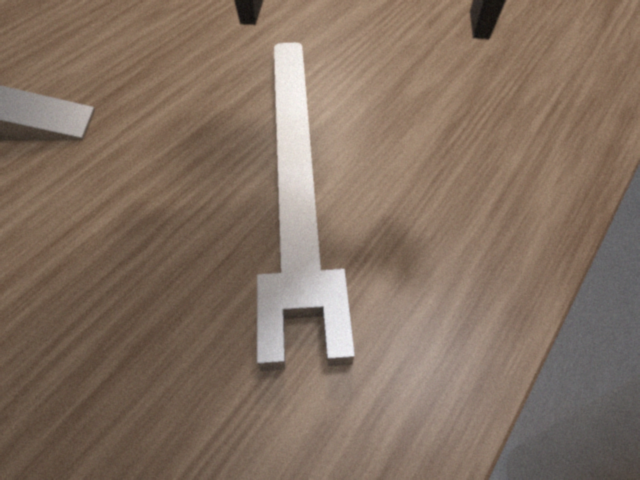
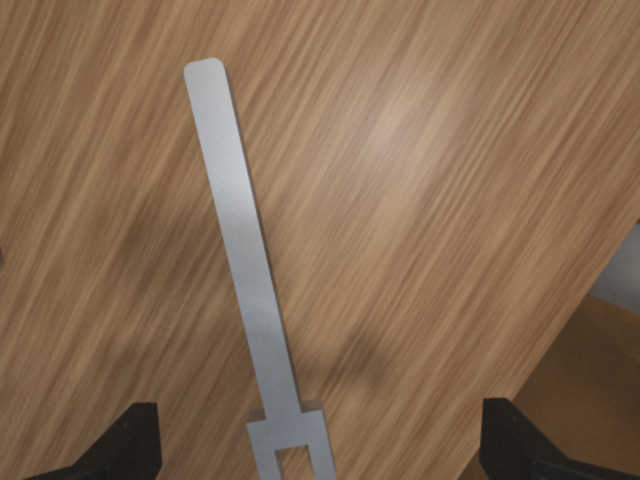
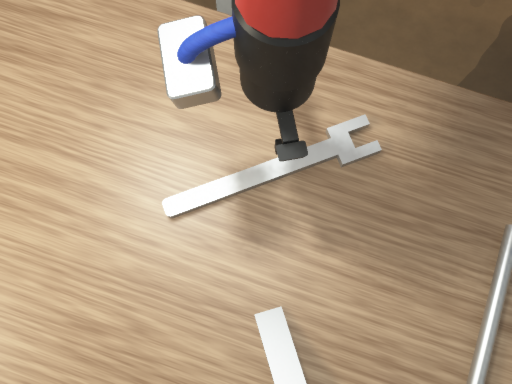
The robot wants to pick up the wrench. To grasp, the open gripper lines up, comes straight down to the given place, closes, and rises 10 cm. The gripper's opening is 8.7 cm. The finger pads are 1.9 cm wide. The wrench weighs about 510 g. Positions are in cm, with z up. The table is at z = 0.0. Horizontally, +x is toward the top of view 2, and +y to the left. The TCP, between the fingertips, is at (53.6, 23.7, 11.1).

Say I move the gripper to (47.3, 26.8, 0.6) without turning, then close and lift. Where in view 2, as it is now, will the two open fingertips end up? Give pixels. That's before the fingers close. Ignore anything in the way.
(193, 407) and (340, 405)

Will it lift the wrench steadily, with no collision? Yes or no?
No
